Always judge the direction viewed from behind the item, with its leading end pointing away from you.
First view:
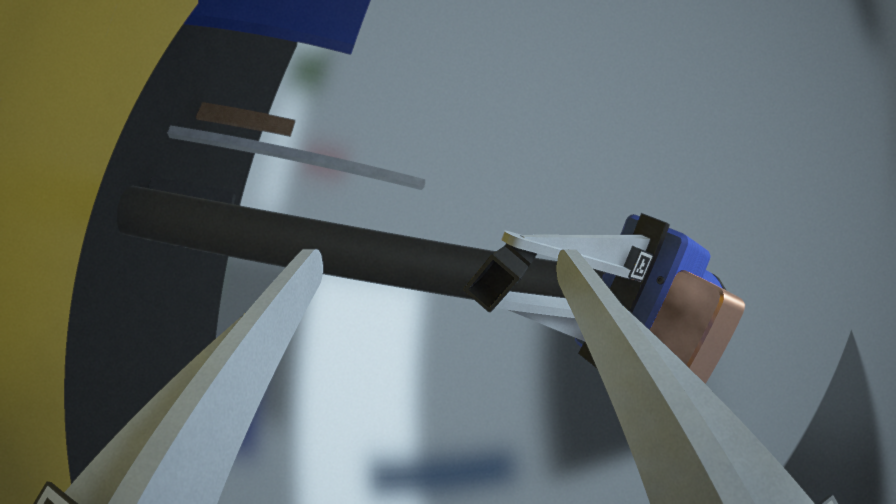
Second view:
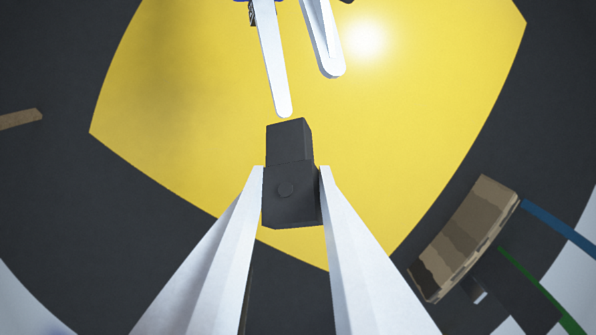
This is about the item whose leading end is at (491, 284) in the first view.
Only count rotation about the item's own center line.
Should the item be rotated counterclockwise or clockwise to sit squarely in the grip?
Clockwise

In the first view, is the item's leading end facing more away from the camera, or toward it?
Toward
